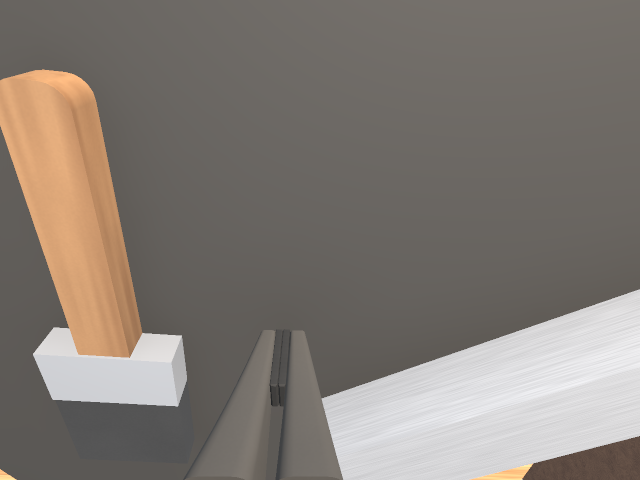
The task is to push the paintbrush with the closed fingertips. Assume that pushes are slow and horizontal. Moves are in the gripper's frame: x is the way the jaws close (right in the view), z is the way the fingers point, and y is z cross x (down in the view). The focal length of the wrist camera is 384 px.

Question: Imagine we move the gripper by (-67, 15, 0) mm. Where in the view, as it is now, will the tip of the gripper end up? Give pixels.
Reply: (107, 365)

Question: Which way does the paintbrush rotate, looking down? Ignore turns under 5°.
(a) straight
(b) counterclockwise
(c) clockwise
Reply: c
